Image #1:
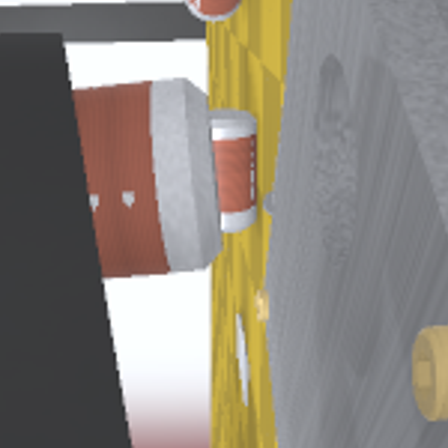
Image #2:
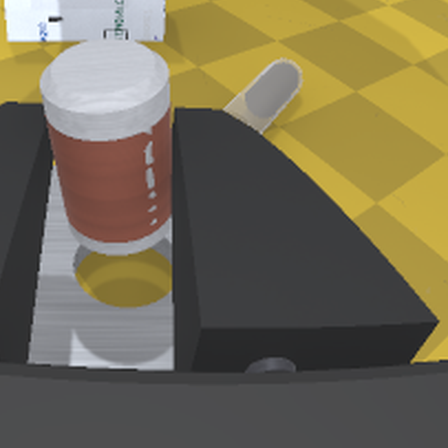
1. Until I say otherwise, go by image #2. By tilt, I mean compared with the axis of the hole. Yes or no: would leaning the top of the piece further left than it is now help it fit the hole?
no
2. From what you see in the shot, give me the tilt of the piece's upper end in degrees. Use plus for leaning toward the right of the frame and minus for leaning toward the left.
-6.2°
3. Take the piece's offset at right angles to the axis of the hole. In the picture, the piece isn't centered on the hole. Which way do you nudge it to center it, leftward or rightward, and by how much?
Rightward, 1.5 mm
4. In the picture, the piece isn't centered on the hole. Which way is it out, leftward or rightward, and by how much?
Leftward, 1.5 mm
